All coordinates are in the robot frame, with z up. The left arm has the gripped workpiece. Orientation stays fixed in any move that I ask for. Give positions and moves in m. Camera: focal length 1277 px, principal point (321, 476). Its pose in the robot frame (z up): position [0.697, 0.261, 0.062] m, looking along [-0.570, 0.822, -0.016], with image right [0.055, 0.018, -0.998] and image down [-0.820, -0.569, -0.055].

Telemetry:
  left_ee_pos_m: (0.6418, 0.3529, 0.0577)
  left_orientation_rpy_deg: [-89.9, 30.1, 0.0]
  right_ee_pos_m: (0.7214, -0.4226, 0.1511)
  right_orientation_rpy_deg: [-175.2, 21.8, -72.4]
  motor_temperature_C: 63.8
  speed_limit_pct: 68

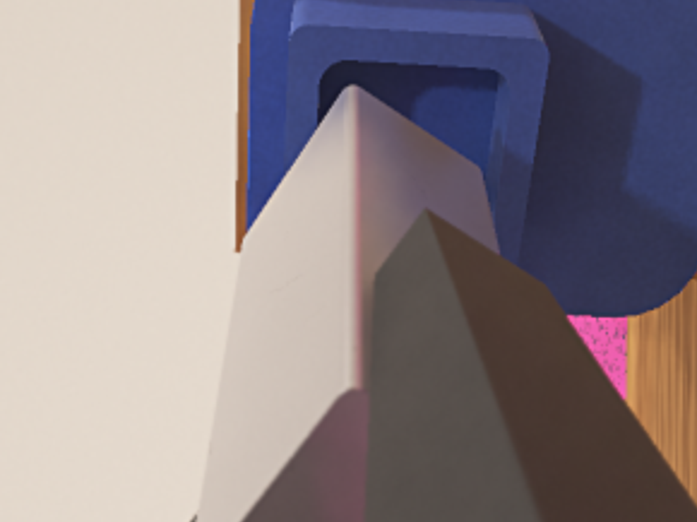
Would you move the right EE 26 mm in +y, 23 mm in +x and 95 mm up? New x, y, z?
(0.7444, -0.3966, 0.2461)
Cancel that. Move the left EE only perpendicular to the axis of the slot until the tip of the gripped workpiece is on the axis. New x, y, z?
(0.6419, 0.3529, 0.0521)
